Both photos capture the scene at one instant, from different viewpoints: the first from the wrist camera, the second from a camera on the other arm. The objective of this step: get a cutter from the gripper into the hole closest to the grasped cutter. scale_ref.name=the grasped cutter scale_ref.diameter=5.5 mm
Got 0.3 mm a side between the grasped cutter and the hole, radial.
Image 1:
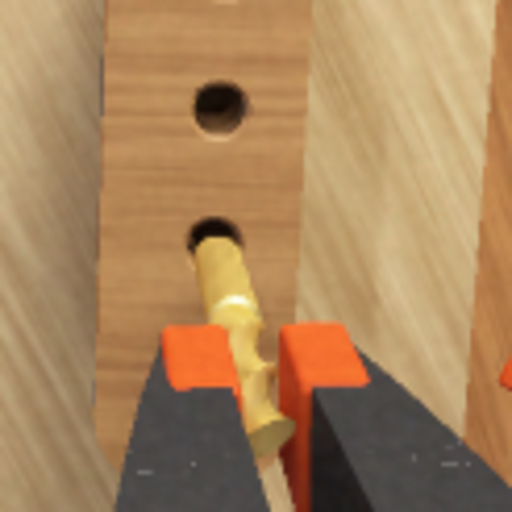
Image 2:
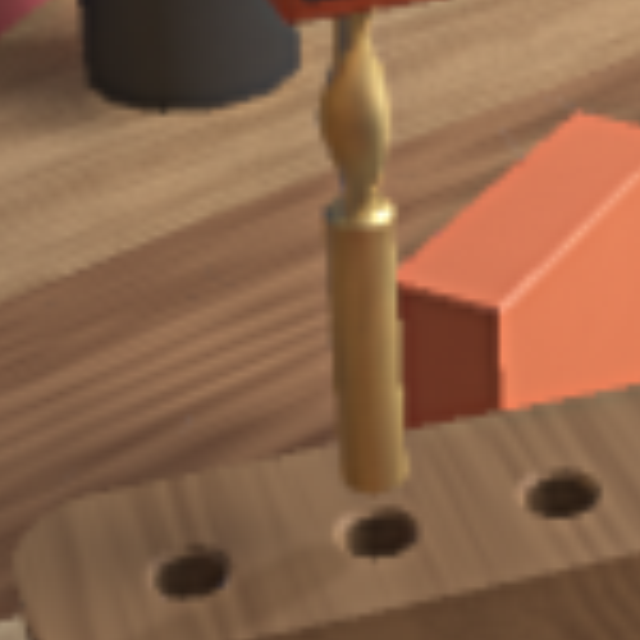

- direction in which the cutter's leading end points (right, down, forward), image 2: [-0.05, 0.82, 0.57]
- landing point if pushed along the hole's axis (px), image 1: [213, 246]
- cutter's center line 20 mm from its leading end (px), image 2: [361, 272]
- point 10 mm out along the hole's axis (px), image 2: [370, 435]
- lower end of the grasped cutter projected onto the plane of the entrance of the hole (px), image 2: [377, 531]
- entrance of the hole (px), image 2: [376, 531]
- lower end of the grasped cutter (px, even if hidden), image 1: [216, 258]
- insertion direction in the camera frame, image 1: [-0.04, -0.20, 0.98]
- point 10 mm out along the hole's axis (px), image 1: [219, 268]
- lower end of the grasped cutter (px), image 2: [373, 479]
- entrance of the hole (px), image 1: [214, 246]
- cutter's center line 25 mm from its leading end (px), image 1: [234, 321]
